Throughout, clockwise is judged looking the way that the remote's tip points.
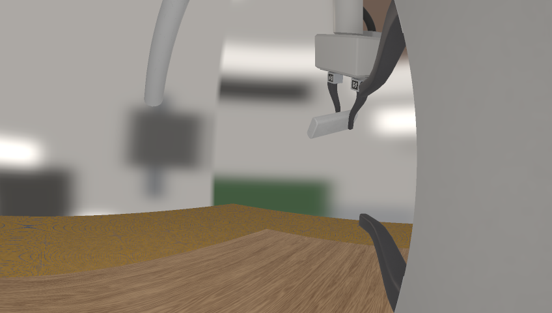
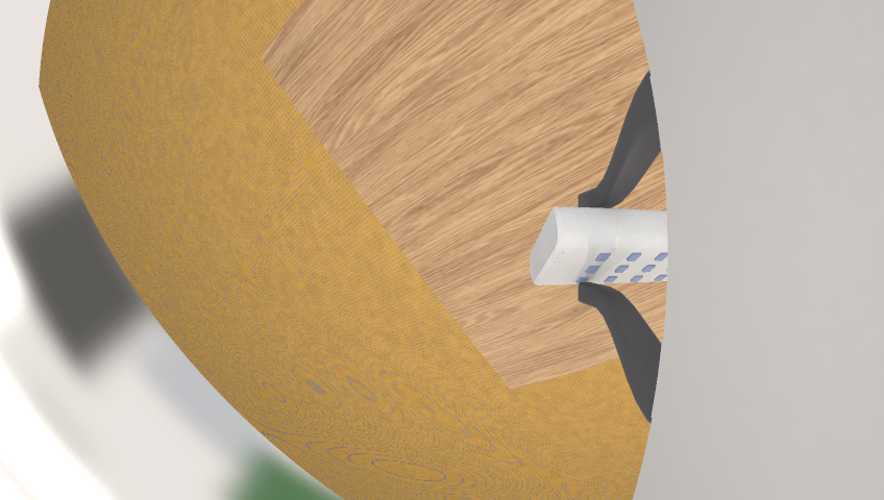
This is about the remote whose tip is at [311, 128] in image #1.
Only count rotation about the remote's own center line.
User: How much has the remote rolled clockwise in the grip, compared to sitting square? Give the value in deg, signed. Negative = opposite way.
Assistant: -27
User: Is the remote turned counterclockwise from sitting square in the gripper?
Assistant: yes
